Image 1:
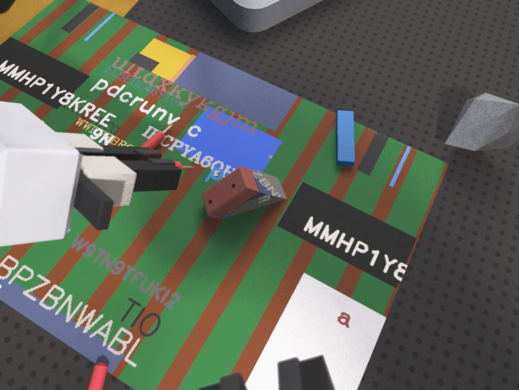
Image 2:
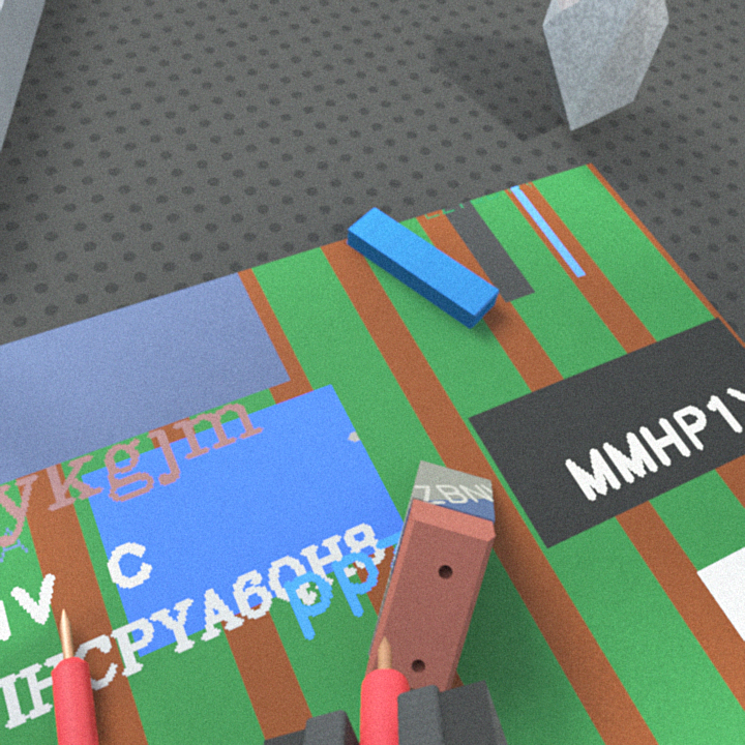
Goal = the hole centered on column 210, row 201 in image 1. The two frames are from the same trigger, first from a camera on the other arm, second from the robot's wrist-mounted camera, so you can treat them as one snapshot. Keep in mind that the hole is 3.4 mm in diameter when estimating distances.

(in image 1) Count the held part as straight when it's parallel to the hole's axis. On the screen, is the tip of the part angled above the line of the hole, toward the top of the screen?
Yes

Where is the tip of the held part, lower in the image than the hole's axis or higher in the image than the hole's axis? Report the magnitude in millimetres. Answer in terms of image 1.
Higher, 20 mm

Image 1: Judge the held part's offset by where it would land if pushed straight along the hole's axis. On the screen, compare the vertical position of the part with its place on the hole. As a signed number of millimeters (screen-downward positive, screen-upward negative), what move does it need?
+20 mm

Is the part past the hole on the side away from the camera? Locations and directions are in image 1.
No

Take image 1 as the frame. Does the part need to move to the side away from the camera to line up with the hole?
Yes

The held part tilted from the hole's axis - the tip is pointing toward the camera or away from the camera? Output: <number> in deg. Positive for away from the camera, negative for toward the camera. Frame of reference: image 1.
-3
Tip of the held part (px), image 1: [194, 168]
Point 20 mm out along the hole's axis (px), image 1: [192, 196]
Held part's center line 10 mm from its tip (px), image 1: [183, 167]
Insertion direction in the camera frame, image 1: [0.55, 0.19, 0.81]
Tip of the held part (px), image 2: [384, 637]
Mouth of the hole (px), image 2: [418, 666]
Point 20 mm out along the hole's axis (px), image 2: [414, 707]
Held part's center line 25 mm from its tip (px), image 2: [386, 731]
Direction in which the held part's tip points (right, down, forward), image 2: [0.01, -0.31, 0.95]
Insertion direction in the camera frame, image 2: [0.10, -0.07, 0.99]
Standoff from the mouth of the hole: 32 mm
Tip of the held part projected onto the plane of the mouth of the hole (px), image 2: [396, 583]
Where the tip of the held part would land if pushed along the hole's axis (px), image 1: [223, 178]

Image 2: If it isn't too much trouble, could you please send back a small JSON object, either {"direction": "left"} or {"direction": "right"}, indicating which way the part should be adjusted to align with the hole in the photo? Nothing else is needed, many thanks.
{"direction": "right"}

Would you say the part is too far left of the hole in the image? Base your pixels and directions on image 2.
Yes

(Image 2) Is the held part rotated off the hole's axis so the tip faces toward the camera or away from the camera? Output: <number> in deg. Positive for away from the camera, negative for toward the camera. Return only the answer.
-13

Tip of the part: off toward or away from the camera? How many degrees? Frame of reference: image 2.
Toward, 13°
